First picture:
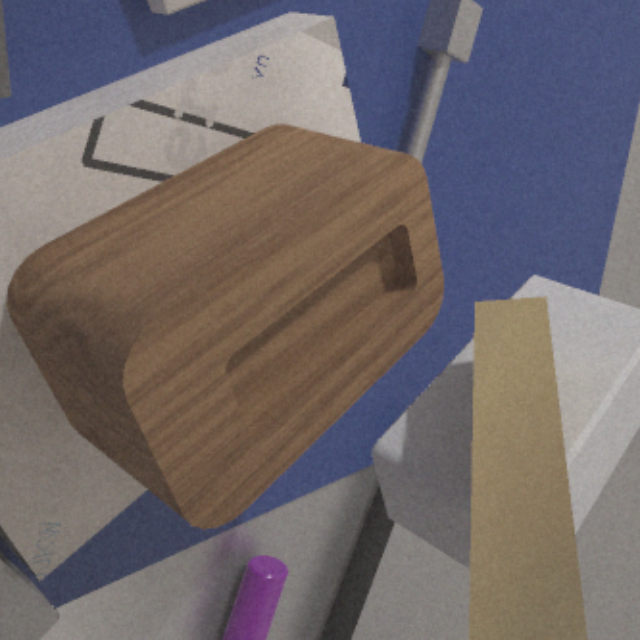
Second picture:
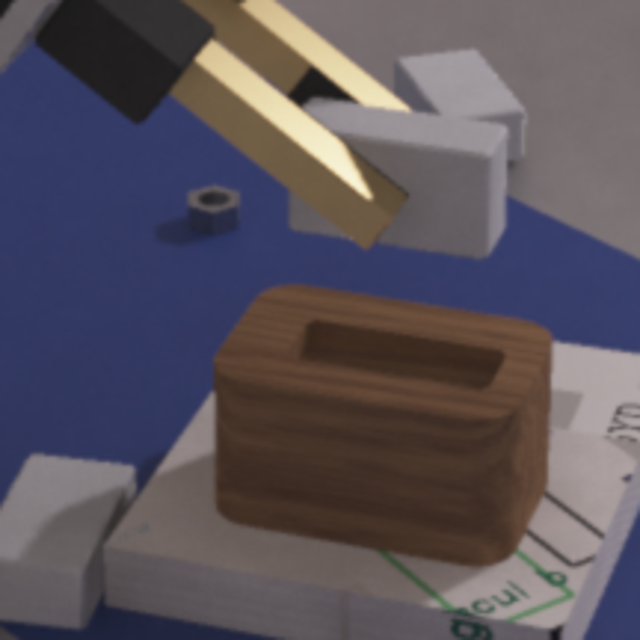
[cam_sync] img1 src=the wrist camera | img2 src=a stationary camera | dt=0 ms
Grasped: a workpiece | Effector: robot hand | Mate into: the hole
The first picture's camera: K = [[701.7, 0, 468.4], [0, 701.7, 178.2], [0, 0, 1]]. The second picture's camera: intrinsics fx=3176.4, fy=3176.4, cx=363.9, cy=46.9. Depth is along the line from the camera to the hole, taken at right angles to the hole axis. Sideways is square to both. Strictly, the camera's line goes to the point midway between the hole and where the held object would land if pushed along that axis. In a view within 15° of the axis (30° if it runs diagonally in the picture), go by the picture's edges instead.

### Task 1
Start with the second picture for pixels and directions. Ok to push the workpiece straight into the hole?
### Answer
Yes. It's lined up and straight, so push it straight in.
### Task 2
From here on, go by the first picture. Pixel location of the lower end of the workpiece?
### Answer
x=467, y=383
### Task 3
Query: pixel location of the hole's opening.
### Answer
x=335, y=320
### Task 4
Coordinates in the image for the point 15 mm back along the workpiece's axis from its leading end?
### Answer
x=552, y=422
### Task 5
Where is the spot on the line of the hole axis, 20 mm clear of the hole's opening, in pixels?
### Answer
x=422, y=359
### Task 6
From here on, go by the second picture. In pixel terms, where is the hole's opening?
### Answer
x=396, y=354
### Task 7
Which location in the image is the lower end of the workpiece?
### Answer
x=396, y=229
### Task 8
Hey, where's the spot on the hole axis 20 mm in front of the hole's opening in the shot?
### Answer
x=398, y=267
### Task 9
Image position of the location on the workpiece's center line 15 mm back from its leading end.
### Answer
x=397, y=162
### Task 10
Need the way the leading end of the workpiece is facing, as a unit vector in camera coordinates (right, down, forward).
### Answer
[-0.01, 0.91, 0.41]
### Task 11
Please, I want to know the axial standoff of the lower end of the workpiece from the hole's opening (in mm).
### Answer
28.9
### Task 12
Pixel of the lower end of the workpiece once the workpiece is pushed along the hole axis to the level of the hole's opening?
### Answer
x=394, y=355
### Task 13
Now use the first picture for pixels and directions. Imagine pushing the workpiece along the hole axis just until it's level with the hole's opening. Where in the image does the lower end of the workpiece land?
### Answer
x=334, y=323
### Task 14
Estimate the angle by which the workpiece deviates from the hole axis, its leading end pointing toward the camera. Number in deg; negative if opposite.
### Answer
0
